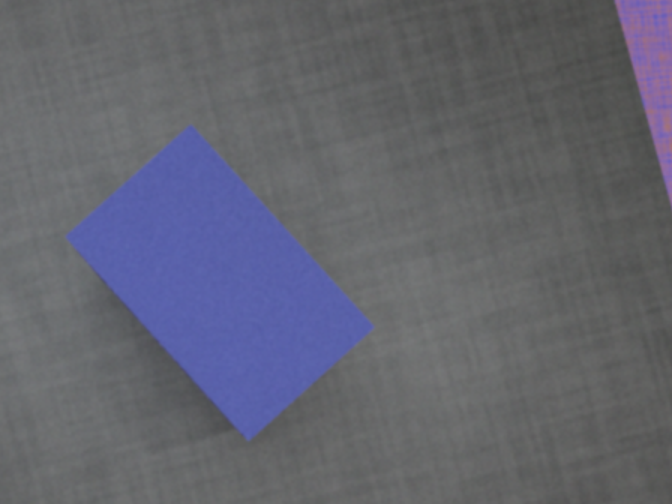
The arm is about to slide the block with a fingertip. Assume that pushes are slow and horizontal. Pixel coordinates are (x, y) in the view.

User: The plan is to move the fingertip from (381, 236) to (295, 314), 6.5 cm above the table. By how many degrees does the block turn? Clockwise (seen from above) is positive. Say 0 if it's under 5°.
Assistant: 16
